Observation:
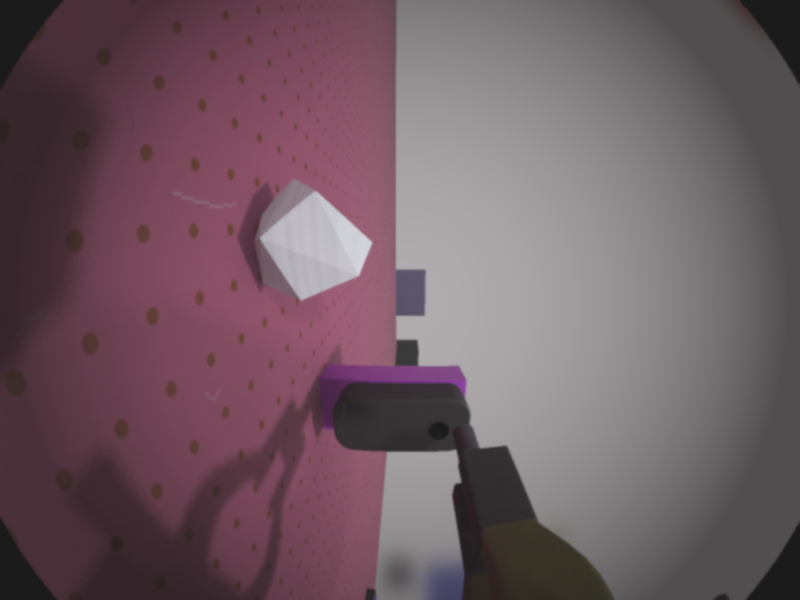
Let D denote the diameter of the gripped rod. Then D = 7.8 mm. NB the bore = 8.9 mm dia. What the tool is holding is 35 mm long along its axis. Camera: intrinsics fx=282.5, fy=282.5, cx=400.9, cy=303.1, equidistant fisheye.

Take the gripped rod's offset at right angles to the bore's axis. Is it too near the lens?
Yes

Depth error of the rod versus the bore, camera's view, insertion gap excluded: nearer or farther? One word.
nearer

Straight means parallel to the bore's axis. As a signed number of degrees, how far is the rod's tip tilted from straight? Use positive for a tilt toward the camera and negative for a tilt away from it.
+9.3°

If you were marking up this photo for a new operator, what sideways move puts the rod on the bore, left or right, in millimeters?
Left, 9.1 mm
